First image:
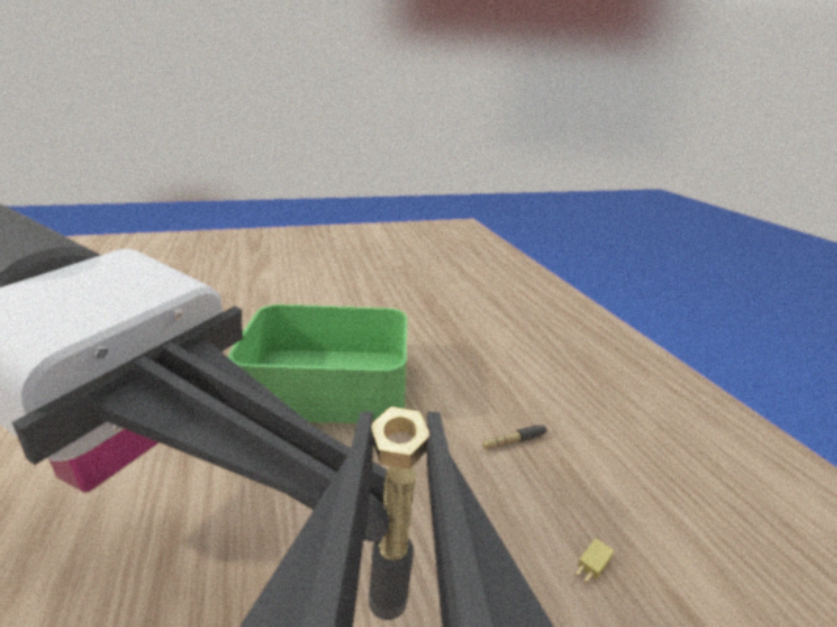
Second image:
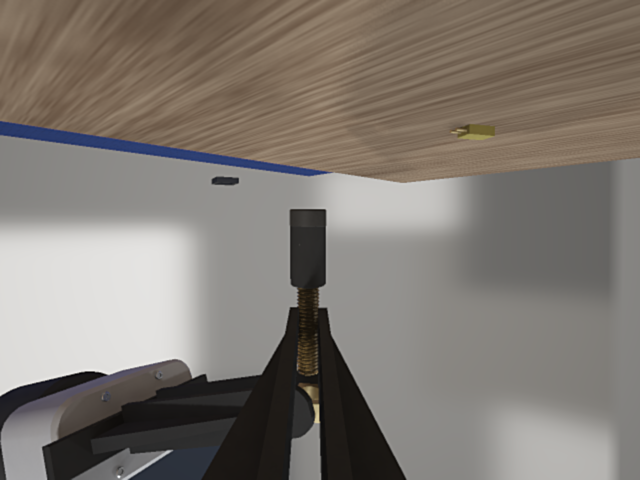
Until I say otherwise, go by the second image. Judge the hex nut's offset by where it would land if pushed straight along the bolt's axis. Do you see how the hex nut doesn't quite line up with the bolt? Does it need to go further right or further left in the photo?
It needs to go further left.

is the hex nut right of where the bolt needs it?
yes

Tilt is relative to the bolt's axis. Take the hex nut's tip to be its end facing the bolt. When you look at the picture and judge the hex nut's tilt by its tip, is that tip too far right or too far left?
The tip is too far right.

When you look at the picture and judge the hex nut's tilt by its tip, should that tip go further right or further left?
The tip should go further left.

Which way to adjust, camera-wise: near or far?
Far.

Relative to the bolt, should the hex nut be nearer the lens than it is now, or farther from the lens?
Farther

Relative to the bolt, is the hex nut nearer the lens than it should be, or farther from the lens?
Nearer
